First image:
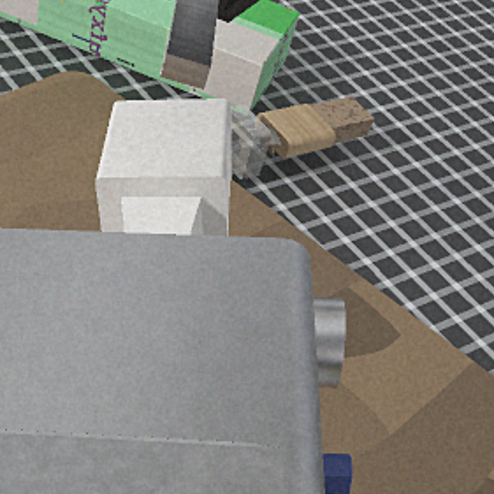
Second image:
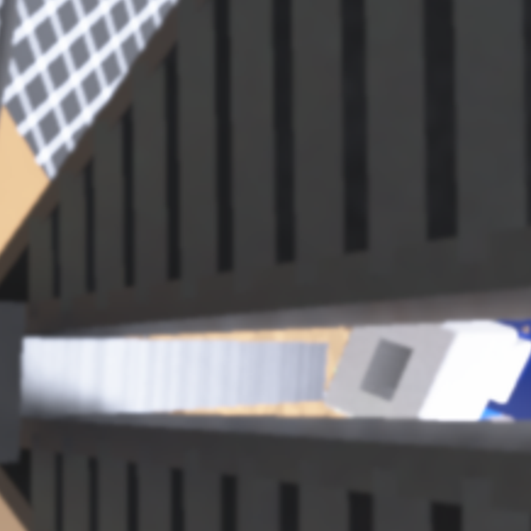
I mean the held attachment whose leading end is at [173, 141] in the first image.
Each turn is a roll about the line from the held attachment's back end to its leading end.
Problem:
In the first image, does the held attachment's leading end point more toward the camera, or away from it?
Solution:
away
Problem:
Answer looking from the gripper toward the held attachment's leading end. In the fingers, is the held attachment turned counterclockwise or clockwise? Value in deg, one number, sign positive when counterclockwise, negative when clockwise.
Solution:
2.7
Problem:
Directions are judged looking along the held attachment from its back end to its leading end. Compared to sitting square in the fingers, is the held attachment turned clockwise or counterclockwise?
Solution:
counterclockwise
